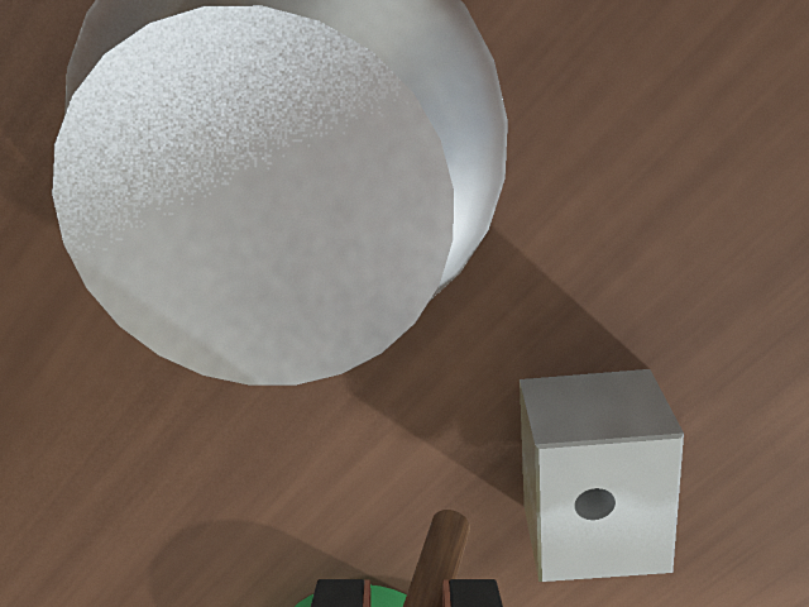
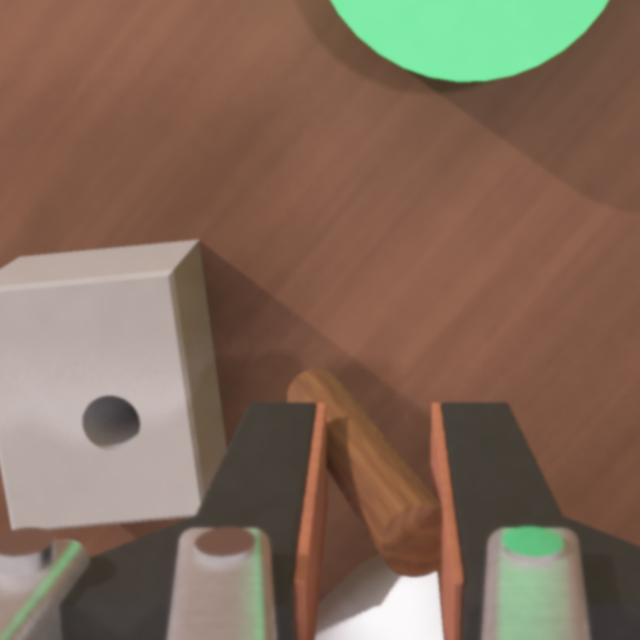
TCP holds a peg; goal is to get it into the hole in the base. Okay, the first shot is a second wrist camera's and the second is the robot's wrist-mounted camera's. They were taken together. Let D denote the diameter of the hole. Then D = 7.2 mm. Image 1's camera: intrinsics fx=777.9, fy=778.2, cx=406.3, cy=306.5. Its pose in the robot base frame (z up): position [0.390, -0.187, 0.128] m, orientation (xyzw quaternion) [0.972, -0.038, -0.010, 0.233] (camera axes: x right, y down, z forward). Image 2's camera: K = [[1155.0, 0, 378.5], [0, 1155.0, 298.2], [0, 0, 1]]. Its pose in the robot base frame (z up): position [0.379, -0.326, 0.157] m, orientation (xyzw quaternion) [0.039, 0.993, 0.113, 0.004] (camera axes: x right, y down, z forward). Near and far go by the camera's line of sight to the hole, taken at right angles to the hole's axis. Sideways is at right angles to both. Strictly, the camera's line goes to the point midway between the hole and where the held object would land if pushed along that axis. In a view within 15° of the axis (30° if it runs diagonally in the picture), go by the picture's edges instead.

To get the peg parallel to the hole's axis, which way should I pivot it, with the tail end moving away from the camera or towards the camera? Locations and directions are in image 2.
away
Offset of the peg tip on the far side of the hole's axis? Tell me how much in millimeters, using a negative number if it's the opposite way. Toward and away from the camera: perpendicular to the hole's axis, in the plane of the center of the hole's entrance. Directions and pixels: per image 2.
-13.8
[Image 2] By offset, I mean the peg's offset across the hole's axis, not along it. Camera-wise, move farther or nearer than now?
Farther
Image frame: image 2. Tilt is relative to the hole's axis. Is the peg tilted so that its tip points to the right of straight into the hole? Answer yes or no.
no
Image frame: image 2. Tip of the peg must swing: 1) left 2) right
2
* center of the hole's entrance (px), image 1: (594, 504)
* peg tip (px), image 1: (451, 524)
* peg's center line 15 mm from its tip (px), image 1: (431, 589)
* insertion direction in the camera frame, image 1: [0.00, -0.45, 0.89]
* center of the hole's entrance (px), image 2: (111, 423)
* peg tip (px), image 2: (314, 396)
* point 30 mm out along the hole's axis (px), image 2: (42, 523)
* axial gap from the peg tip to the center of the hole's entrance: 1.0 mm
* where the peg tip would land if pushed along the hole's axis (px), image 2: (315, 393)
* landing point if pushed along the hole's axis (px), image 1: (450, 520)
